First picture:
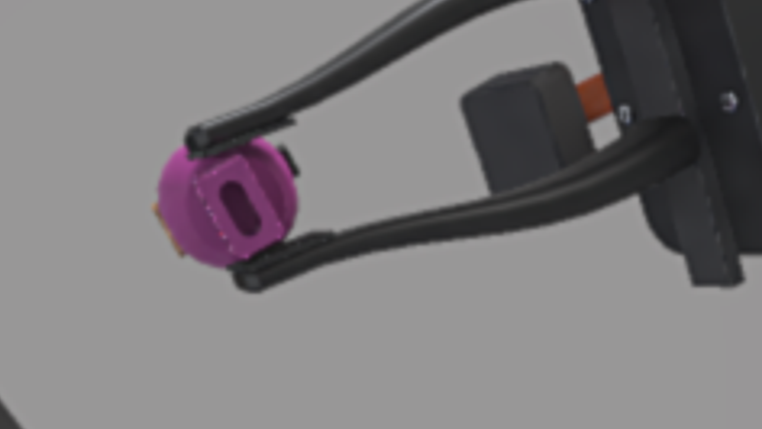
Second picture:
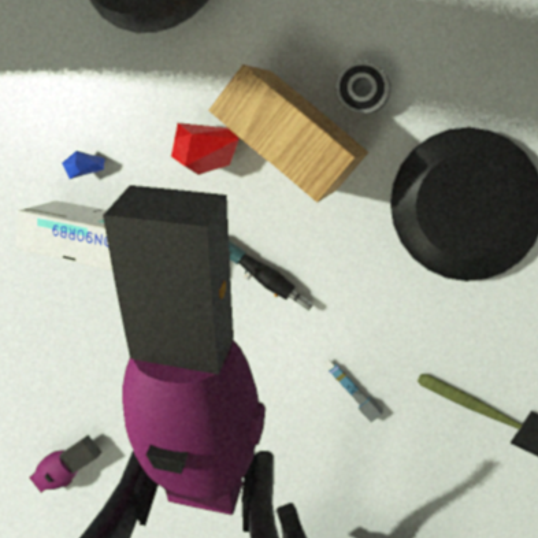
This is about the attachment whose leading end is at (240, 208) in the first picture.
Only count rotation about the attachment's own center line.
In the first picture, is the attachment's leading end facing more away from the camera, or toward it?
toward

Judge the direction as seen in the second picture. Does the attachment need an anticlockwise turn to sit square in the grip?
yes
